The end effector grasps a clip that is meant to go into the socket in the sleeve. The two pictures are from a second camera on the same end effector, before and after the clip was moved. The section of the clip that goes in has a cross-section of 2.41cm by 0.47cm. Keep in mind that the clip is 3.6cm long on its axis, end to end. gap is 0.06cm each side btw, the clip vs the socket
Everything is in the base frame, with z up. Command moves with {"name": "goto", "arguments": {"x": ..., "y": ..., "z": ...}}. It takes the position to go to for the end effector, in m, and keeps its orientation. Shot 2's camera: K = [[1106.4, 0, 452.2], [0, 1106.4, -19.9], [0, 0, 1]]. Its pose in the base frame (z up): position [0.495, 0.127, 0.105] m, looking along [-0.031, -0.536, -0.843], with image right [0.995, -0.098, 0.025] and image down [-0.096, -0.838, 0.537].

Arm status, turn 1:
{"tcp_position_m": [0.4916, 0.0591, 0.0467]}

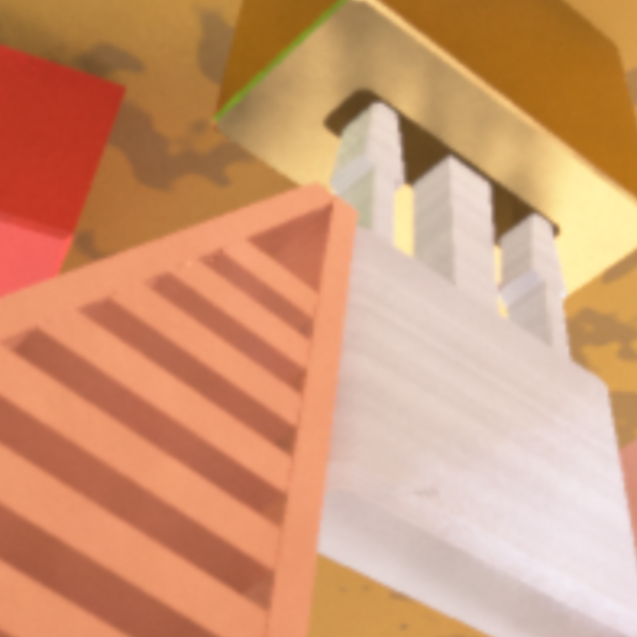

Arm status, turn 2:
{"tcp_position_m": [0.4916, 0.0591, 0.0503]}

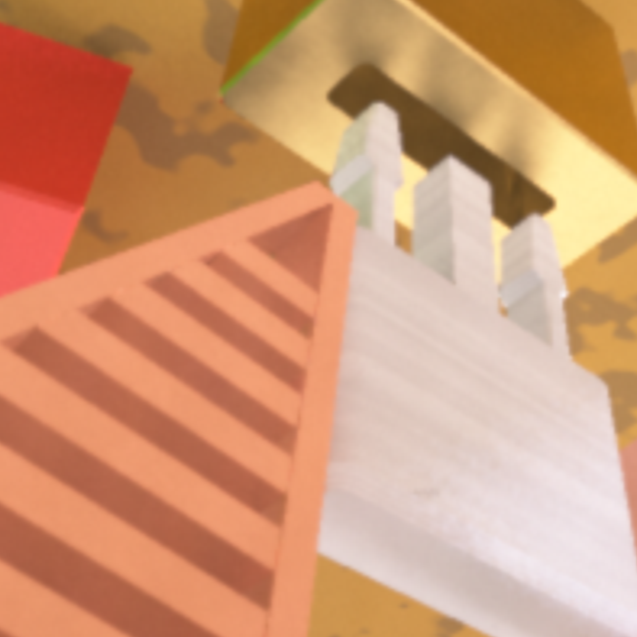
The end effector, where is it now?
[0.4916, 0.0591, 0.0503]

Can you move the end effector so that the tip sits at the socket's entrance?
{"name": "goto", "arguments": {"x": 0.4913, "y": 0.0591, "z": 0.0465}}

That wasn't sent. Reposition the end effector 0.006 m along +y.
{"name": "goto", "arguments": {"x": 0.4916, "y": 0.0651, "z": 0.0503}}
